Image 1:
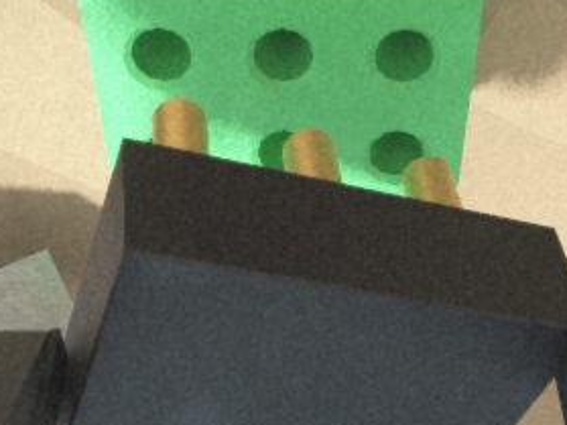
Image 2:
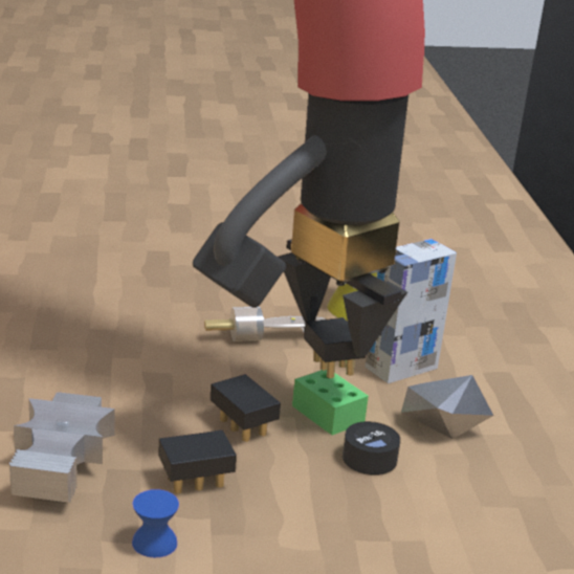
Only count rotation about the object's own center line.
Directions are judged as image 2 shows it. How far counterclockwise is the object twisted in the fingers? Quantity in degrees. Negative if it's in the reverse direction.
-21
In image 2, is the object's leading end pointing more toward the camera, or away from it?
Away
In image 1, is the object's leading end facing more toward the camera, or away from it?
Away
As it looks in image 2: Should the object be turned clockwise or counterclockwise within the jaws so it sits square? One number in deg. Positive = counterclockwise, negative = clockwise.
21
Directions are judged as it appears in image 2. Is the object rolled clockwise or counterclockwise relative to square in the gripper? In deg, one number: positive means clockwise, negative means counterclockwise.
21
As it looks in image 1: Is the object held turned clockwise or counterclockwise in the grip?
Clockwise
